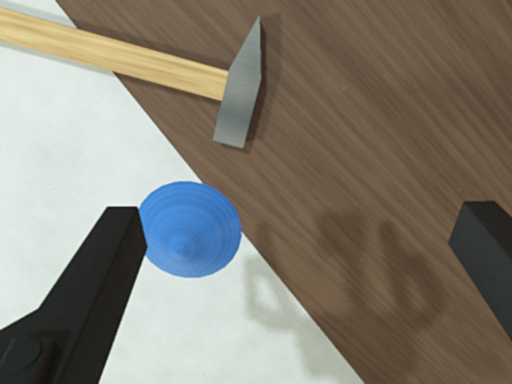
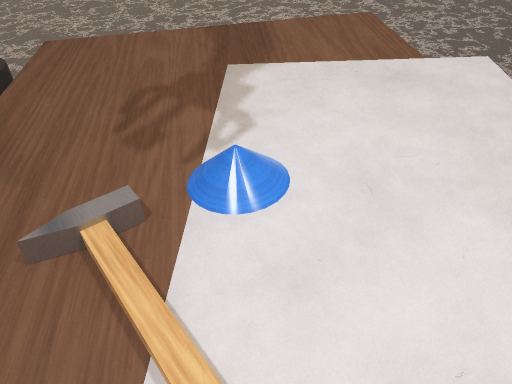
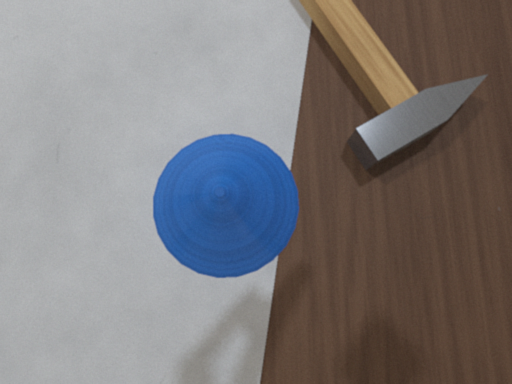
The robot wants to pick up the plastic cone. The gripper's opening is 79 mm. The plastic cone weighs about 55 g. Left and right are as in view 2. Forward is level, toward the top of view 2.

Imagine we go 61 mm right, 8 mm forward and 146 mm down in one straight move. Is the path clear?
Yes
